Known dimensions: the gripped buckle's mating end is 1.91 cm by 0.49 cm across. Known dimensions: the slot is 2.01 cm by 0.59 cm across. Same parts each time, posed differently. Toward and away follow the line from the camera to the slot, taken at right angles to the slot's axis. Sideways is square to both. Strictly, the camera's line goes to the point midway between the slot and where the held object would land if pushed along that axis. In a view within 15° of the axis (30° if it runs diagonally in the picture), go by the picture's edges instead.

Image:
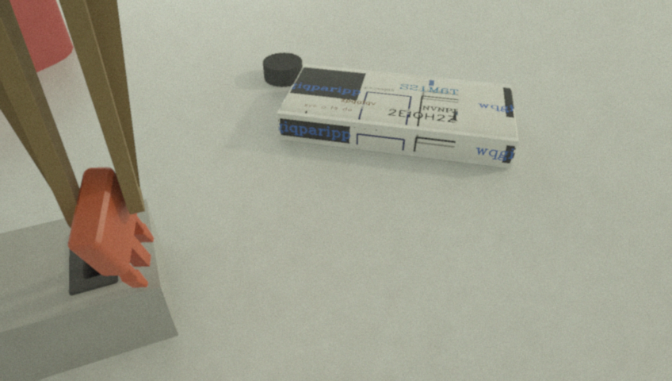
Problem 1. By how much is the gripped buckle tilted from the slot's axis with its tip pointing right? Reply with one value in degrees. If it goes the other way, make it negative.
10

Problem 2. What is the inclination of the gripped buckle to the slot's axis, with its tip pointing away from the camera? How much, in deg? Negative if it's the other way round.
19

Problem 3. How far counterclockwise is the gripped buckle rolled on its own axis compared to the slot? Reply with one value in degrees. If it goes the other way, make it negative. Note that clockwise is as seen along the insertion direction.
-19
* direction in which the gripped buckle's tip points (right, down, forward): [-0.03, 0.46, 0.89]
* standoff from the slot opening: 3.3 mm

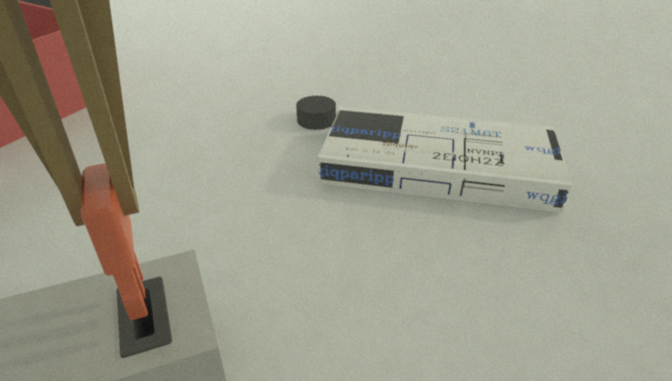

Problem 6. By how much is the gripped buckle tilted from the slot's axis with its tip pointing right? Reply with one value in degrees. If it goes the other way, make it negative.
0

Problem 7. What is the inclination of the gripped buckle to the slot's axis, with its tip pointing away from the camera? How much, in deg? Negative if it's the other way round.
0

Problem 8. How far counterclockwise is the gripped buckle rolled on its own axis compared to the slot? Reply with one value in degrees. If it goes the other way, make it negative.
0
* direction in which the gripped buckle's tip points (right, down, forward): [0.00, 0.80, 0.59]
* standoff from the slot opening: 7.2 mm

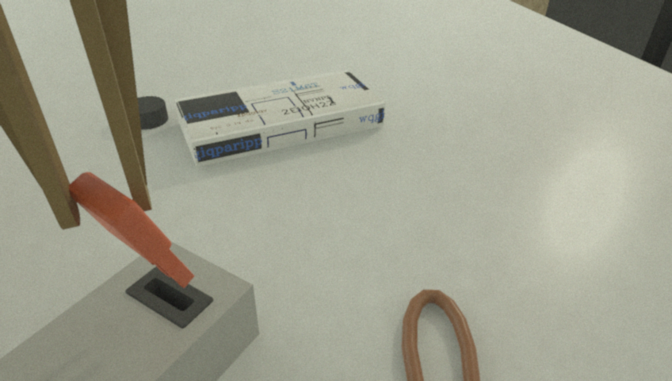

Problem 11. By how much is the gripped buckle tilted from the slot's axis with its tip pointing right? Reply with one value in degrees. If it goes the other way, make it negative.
17

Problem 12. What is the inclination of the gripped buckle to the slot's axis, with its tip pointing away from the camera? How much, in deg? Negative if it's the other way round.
11

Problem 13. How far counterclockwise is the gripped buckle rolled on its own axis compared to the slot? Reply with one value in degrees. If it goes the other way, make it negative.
-5
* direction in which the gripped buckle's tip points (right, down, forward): [0.18, 0.57, 0.80]
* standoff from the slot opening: 15.3 mm

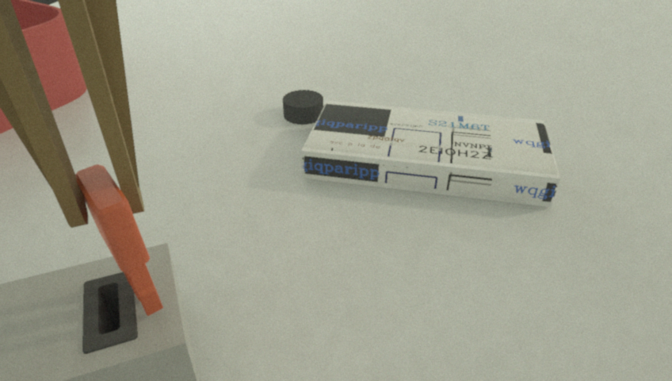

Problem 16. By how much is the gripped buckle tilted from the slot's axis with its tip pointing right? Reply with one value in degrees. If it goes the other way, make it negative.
3

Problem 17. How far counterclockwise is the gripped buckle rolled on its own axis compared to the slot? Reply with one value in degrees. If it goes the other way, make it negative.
15
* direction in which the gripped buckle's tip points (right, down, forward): [0.05, 0.79, 0.61]
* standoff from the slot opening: 1.3 mm

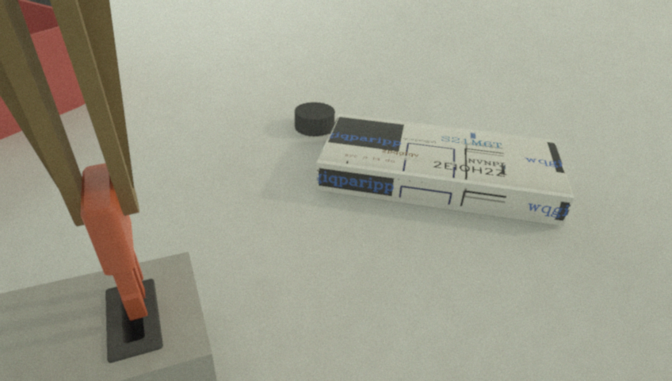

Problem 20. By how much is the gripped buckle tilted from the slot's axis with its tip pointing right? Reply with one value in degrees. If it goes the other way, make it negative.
3

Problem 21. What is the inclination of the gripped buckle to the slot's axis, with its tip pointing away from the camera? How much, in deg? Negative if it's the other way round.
0

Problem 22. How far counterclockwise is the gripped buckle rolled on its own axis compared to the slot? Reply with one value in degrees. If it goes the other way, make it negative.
0
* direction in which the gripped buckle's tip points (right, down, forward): [0.00, 0.80, 0.59]
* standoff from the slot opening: 1.8 mm

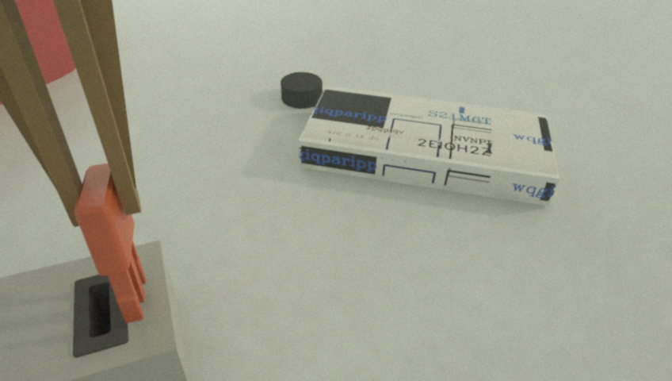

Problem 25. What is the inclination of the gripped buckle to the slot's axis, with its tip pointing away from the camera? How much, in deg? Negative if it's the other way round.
-7

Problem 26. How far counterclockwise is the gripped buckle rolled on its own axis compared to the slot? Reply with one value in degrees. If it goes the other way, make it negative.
-6
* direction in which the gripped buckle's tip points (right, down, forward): [0.02, 0.83, 0.56]
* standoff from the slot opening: 1.2 mm

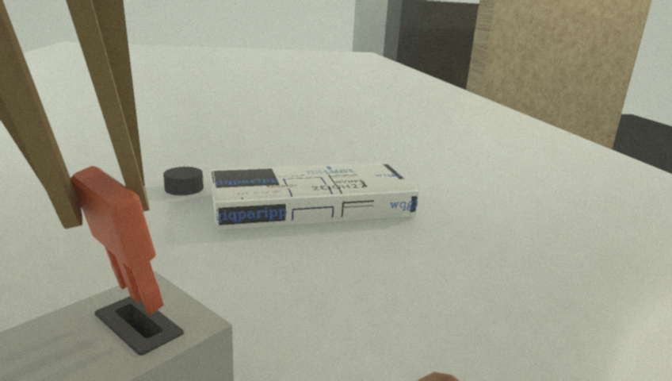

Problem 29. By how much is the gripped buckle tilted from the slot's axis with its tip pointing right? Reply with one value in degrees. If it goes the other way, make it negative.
9

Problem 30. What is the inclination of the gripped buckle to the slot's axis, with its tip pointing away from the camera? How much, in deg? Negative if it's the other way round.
13

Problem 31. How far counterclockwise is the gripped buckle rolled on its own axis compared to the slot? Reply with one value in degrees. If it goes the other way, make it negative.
1
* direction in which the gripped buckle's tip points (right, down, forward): [0.00, 0.80, 0.59]
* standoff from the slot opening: 8.0 mm
